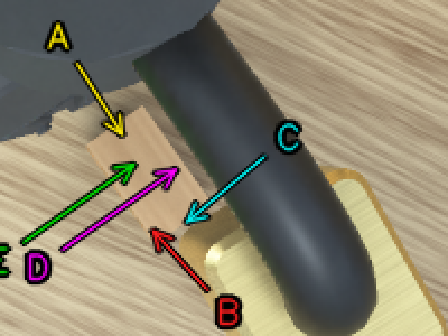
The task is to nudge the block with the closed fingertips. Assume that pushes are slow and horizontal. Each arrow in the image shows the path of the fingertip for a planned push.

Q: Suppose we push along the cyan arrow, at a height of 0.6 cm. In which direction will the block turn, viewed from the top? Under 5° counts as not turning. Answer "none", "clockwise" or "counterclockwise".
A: clockwise
